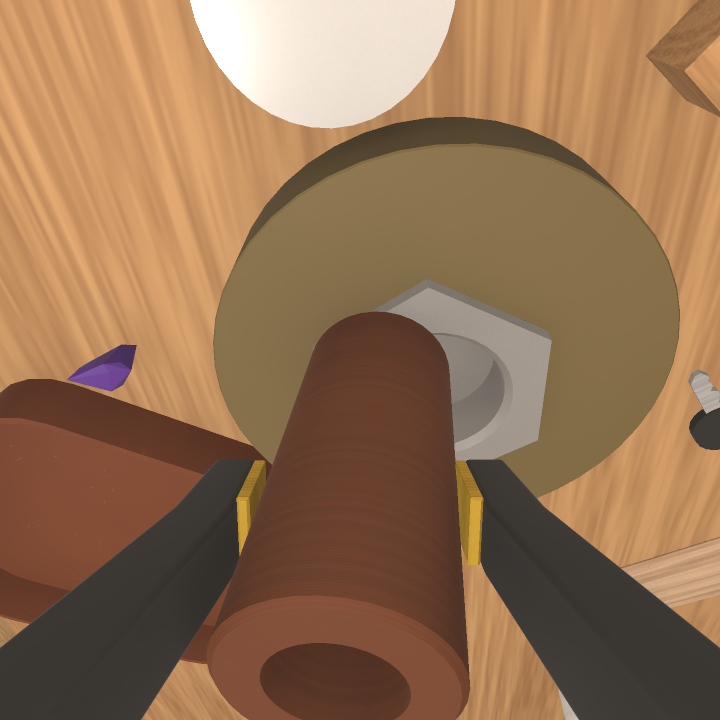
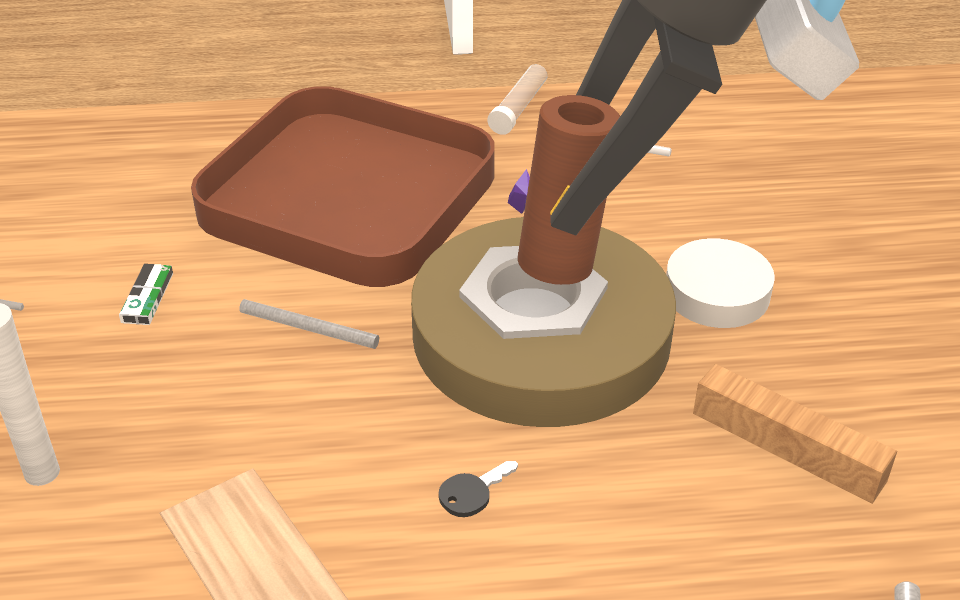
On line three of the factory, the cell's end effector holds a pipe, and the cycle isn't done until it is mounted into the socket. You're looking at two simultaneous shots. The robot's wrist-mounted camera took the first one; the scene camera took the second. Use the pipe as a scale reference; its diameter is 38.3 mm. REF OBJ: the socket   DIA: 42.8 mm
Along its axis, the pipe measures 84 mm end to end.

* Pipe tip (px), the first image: [379, 374]
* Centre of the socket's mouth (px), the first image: [430, 399]
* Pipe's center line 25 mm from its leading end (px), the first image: [371, 431]
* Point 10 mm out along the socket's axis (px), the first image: [433, 423]
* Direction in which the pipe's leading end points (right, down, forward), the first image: [0.10, -0.51, 0.85]
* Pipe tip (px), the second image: [555, 262]
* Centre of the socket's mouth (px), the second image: [533, 285]
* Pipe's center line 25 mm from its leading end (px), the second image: [562, 220]
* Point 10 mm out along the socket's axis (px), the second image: [534, 270]
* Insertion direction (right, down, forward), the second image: [0.00, 0.75, 0.66]
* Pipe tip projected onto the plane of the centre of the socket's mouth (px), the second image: [554, 266]
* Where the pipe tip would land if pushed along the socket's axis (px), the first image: [378, 368]
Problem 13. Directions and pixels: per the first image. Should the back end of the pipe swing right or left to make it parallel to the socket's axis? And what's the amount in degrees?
4° right
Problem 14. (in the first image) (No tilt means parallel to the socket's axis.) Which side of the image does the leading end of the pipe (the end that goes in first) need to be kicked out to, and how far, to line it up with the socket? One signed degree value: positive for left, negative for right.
4°
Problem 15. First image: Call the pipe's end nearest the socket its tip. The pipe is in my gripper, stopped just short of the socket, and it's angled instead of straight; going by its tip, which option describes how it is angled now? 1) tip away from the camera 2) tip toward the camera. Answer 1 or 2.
1
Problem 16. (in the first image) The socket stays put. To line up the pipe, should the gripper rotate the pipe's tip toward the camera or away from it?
Rotate the tip 6° toward the camera.
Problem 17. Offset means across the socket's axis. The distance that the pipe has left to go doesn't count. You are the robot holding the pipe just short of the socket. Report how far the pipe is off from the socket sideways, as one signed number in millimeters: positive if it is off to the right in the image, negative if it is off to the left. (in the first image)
-14.1 mm
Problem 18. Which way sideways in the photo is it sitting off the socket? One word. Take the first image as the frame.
left
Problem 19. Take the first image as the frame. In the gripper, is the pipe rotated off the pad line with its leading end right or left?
Right
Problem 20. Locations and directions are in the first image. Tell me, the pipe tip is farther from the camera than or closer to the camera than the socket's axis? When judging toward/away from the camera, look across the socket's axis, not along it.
Closer
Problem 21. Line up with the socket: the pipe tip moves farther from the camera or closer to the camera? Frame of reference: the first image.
Farther
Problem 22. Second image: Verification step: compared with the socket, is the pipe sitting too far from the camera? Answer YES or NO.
YES
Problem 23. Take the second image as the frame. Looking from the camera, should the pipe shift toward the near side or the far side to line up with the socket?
Near side
